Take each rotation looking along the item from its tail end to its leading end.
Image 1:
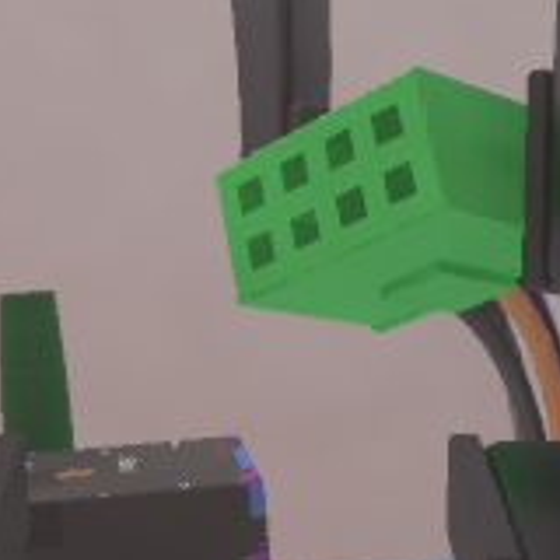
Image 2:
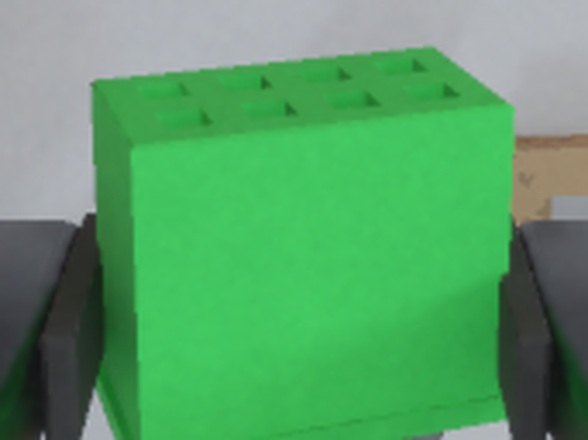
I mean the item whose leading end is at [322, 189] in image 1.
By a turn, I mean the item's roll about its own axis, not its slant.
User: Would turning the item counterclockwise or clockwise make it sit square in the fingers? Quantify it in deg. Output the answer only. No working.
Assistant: counterclockwise, 18 degrees
